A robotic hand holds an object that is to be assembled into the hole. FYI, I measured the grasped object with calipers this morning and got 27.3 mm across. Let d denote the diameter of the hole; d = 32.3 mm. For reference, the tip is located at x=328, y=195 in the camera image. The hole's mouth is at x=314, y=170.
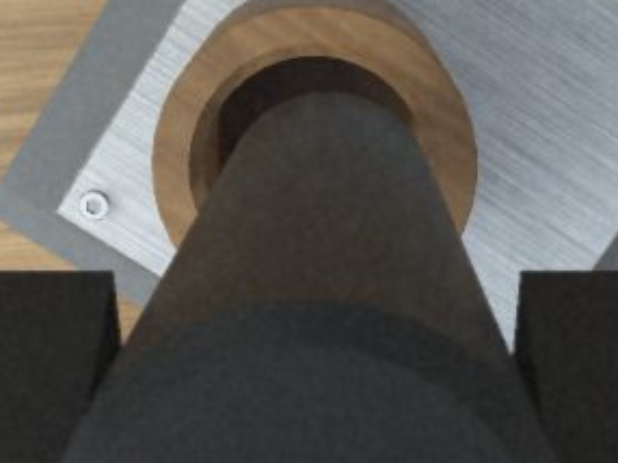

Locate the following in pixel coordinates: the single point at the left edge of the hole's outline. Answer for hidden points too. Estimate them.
x=202, y=170
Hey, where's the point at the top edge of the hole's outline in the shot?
x=314, y=57
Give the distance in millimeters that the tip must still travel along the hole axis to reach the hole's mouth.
Unclear when looking along the axis: probably 5 to 28 mm. A side view would help.
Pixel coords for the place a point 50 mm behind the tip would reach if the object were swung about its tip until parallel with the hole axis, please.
x=329, y=297
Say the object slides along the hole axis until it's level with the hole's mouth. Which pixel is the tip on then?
x=328, y=167
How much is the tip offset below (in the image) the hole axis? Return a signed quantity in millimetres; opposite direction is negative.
-0.4
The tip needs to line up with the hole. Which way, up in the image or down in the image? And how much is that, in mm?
Down, 0.4 mm
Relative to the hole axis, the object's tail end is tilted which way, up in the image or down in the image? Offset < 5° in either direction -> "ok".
ok
